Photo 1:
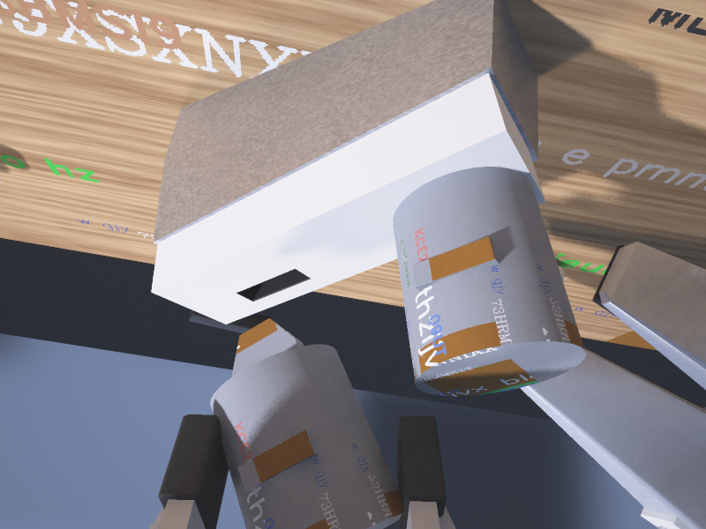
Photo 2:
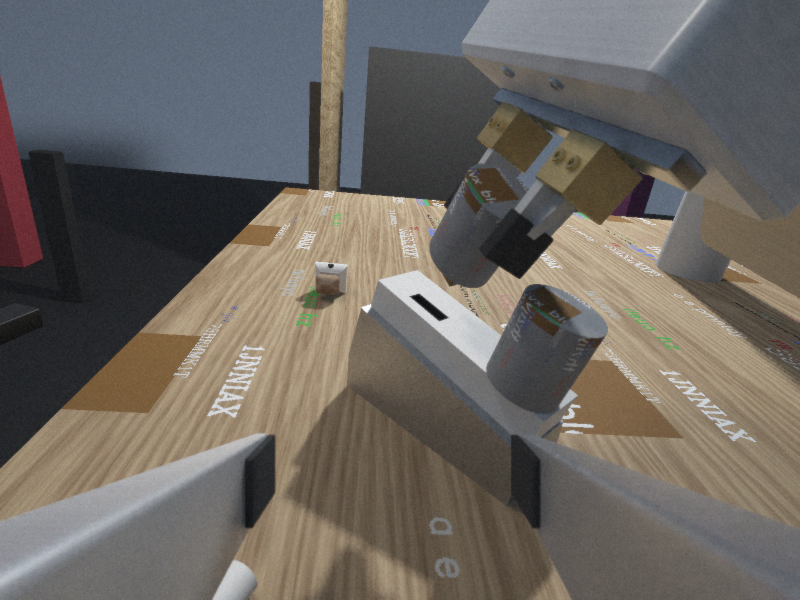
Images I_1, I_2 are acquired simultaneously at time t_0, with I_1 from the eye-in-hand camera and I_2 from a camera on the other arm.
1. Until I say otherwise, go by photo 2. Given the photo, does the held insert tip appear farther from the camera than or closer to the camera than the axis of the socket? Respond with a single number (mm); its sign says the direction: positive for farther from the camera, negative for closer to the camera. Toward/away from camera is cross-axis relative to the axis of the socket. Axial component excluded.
4.9

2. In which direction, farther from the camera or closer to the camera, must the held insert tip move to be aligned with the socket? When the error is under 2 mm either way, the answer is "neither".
Closer

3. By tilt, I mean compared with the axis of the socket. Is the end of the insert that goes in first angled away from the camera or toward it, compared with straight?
away

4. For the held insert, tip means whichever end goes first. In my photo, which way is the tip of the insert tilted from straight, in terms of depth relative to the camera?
Away from the camera

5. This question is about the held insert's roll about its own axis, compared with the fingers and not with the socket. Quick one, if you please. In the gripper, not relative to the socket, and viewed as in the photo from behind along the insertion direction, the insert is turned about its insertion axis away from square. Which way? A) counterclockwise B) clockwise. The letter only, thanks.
A

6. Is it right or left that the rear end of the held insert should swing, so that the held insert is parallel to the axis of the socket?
Left

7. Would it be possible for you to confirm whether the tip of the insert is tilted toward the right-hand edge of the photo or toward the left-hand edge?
It is tilted toward the left-hand edge.

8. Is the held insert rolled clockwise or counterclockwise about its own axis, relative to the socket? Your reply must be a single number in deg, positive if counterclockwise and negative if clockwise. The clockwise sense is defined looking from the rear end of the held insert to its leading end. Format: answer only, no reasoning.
-12

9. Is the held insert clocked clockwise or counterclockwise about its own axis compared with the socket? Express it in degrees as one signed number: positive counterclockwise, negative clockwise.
-12
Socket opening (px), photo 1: (273, 286)
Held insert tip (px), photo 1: (256, 328)
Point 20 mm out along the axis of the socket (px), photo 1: (273, 362)
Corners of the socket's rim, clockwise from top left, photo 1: (237, 293), (294, 269), (309, 278), (253, 301)
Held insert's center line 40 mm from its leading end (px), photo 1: (319, 502)
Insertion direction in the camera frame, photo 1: [-0.08, -0.86, 0.51]
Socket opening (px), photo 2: (428, 306)
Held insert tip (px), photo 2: (447, 278)
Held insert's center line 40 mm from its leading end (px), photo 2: (491, 210)
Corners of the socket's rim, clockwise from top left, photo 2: (409, 296), (419, 293), (448, 317), (439, 321)
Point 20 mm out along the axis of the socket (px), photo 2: (443, 267)
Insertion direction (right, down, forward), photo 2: [-0.26, 0.80, 0.55]
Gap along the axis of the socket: 13.3 mm
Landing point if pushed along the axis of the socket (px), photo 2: (437, 303)
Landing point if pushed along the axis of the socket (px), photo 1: (257, 277)
